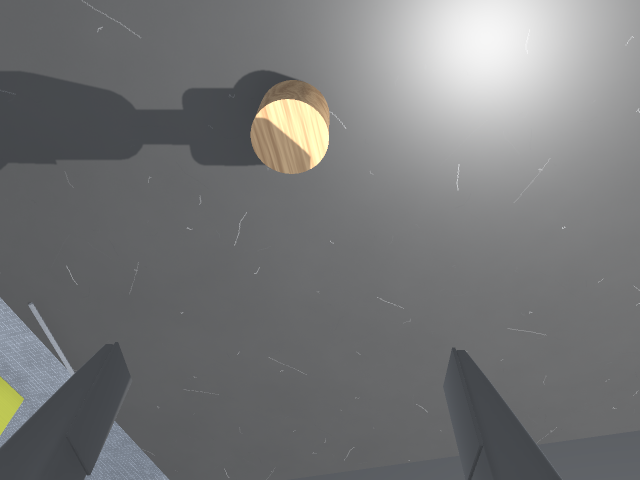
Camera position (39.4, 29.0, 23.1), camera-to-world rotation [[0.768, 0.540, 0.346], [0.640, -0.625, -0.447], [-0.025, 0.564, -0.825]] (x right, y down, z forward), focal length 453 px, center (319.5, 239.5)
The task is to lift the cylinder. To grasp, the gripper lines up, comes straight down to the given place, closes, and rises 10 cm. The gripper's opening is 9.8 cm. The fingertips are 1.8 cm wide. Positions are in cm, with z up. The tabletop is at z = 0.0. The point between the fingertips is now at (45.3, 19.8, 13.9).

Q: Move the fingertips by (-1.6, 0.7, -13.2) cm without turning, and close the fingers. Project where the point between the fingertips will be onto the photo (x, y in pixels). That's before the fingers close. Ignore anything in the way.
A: (291, 146)

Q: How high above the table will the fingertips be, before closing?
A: 0.7 cm

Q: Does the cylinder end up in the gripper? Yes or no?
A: Yes
